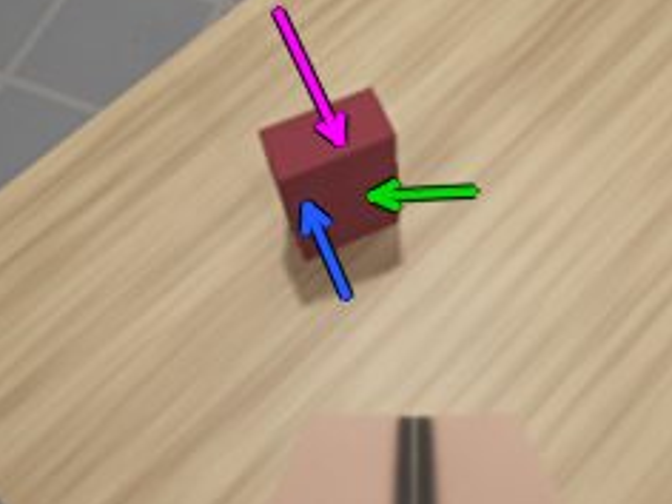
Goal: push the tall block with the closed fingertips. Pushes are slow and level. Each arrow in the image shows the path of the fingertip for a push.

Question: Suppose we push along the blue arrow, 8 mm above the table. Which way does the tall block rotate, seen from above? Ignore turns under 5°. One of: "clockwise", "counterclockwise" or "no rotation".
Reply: clockwise
